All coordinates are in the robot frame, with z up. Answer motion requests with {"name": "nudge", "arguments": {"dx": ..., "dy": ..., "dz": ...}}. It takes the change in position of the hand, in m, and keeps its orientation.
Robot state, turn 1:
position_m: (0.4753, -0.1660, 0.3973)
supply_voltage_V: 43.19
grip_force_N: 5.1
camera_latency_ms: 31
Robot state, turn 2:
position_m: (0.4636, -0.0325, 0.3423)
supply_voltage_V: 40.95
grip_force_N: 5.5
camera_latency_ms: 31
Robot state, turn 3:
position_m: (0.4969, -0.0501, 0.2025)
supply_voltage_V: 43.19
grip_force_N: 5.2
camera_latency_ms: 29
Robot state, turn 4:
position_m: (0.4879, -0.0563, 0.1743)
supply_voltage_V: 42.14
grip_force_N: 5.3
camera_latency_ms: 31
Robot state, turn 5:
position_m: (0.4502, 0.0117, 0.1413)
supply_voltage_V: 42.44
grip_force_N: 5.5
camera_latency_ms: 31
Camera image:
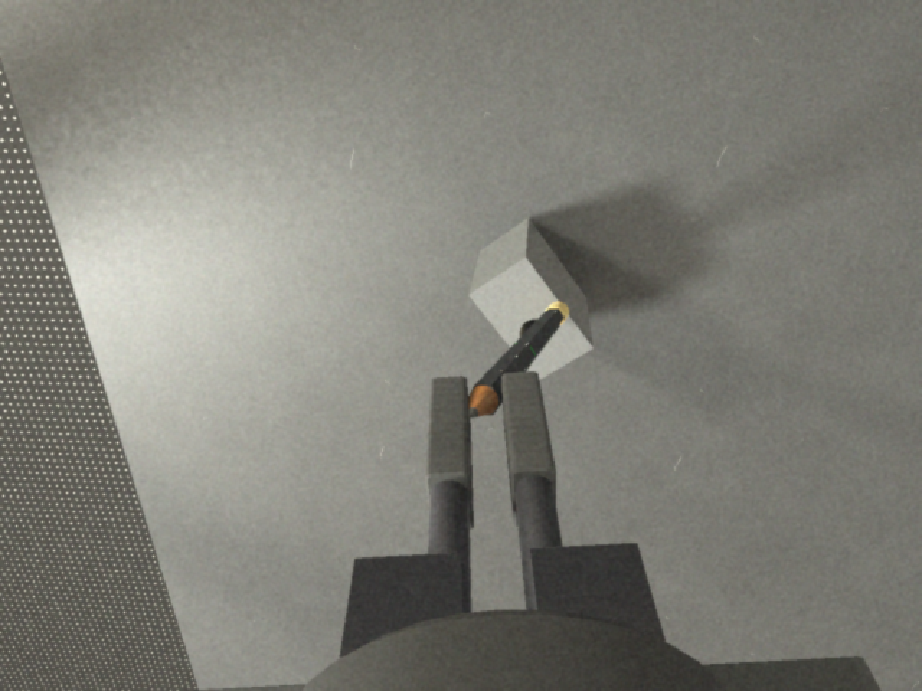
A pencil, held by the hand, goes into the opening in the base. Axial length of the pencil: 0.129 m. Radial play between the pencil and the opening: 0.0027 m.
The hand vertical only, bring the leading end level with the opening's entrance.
{"name": "nudge", "arguments": {"dx": 0.0000, "dy": 0.0000, "dz": -0.0023}}
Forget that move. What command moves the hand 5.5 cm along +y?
{"name": "nudge", "arguments": {"dx": 0.0000, "dy": 0.0550, "dz": 0.0000}}
